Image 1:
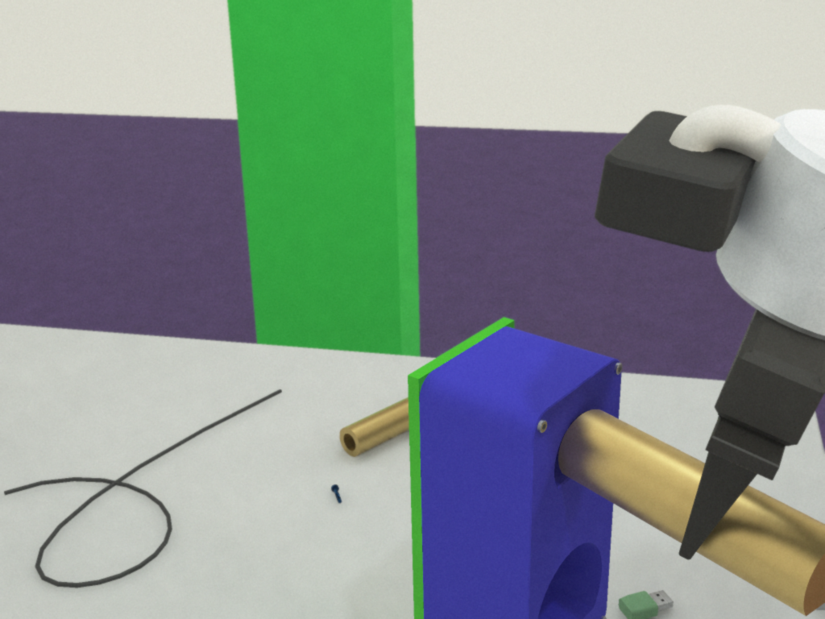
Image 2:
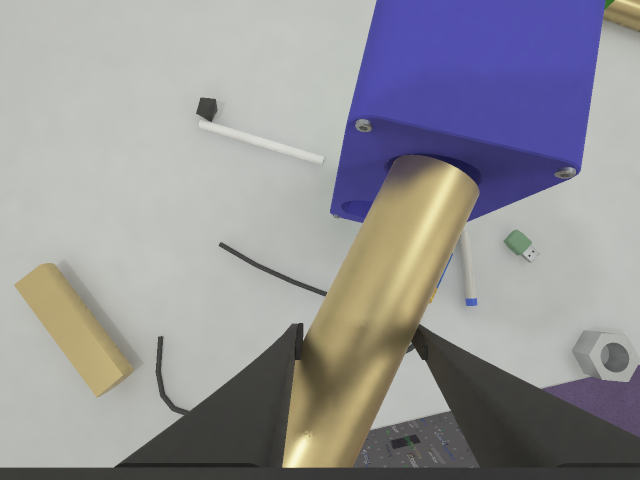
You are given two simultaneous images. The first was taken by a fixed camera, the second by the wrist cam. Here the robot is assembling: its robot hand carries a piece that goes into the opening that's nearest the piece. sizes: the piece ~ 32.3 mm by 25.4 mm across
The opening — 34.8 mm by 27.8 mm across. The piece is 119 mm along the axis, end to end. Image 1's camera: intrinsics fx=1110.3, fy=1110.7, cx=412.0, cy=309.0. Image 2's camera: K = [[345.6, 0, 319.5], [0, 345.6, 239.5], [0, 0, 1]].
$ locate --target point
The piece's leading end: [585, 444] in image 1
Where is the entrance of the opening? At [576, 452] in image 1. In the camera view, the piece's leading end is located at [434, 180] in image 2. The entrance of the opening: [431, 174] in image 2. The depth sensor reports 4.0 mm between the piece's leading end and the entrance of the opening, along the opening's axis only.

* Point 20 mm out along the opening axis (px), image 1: [617, 467]
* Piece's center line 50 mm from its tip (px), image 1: [677, 494]
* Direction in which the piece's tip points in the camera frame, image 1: [-0.61, -0.31, 0.73]
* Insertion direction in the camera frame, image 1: [-0.78, -0.24, 0.57]
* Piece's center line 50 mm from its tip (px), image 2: [374, 303]
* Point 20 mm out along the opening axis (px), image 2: [420, 224]
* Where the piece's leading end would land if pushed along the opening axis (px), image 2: [436, 170]
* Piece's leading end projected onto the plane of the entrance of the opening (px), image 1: [577, 441]

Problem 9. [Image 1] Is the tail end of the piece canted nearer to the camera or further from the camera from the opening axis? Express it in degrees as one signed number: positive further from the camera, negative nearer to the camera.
-11

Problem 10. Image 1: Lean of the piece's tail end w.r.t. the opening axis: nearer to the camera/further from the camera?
Nearer

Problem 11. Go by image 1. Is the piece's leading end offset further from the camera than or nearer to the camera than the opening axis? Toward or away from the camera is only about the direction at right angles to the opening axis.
Nearer

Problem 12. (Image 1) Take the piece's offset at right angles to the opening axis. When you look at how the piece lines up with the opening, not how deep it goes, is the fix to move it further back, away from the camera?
Yes

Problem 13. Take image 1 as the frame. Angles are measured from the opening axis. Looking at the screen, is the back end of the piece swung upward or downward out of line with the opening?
downward

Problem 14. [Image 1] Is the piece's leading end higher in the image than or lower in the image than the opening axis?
Higher

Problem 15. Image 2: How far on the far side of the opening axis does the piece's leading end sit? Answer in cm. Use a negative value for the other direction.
-0.51
